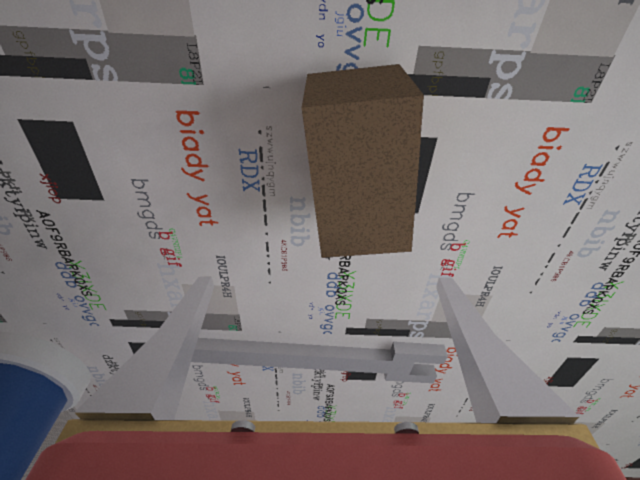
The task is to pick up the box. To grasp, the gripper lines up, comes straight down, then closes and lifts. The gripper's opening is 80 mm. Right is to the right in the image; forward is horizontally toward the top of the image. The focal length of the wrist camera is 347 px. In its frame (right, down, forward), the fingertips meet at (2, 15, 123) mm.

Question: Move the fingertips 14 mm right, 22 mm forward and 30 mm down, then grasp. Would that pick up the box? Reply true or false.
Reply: true

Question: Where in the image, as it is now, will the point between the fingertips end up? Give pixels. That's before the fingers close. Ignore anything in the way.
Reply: (361, 186)

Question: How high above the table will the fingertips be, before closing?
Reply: 41 mm

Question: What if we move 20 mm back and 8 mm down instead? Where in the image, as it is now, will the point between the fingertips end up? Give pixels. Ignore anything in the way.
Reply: (324, 301)

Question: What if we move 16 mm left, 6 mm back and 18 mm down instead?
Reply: (285, 260)
